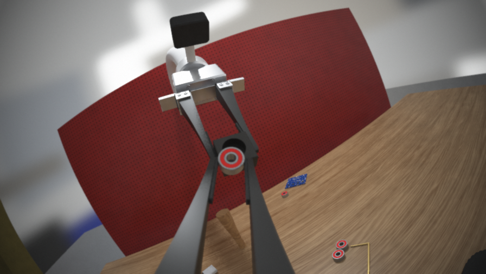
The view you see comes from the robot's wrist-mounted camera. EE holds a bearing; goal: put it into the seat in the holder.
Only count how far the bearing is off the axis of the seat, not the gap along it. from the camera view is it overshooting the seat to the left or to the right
to the left

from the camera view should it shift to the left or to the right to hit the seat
to the right

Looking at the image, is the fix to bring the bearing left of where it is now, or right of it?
The fix is to bring it right.

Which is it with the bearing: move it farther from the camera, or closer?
Move it farther from the camera, 17 mm.
